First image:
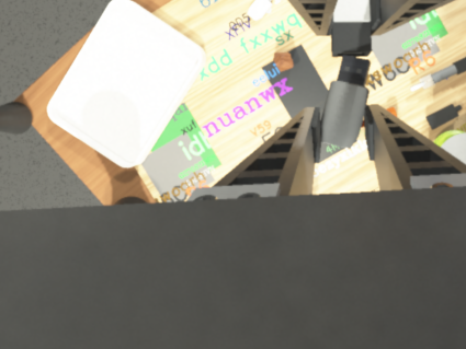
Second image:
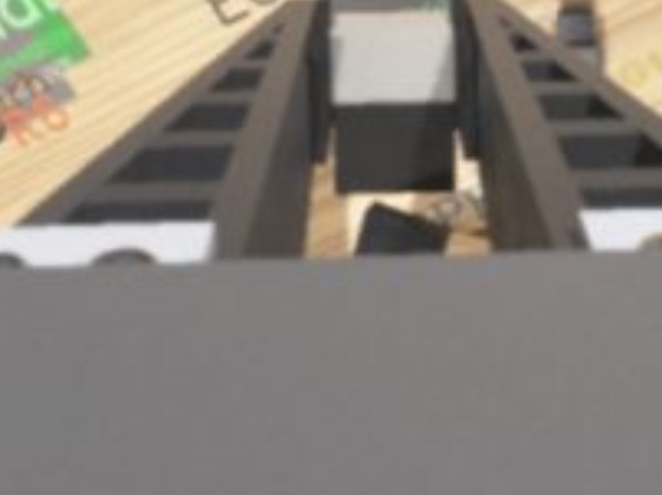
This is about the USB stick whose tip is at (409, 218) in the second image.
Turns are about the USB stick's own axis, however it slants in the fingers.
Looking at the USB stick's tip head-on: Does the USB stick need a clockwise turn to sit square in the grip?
no

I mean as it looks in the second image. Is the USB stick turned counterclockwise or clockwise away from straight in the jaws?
clockwise
